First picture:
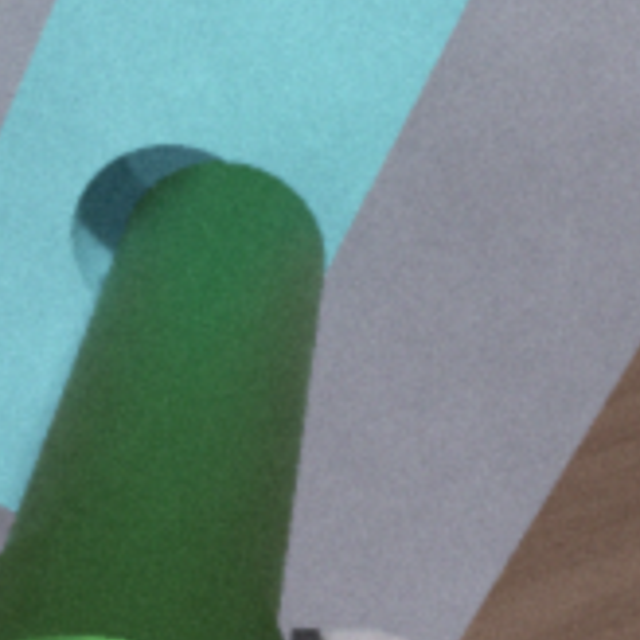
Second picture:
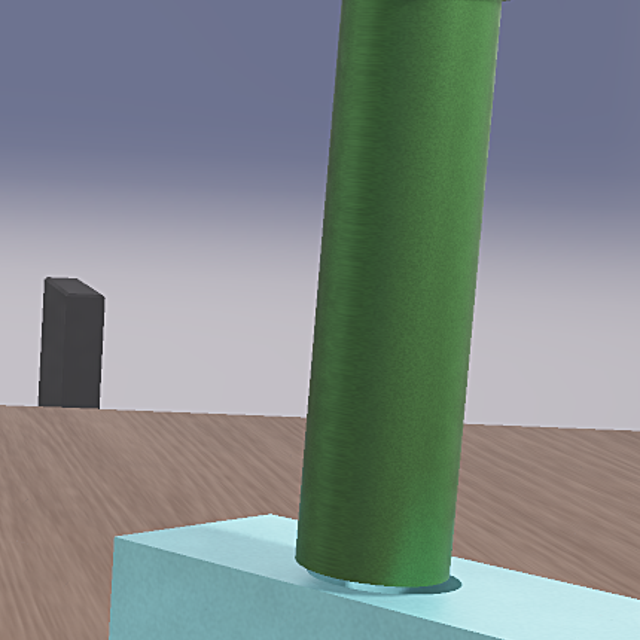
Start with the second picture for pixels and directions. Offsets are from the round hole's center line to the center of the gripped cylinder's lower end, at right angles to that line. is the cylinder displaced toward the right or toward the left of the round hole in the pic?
toward the left
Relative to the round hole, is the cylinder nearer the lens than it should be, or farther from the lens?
Nearer
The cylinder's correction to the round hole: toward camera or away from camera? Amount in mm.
Away from camera, 5.4 mm.
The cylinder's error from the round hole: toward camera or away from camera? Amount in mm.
Toward camera, 5.4 mm.
